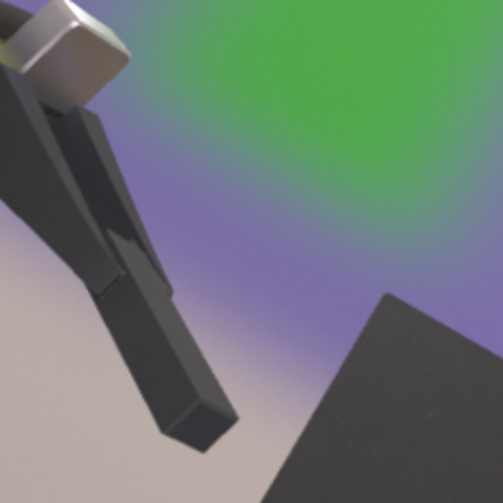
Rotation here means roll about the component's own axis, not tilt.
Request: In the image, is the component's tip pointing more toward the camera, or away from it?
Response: toward
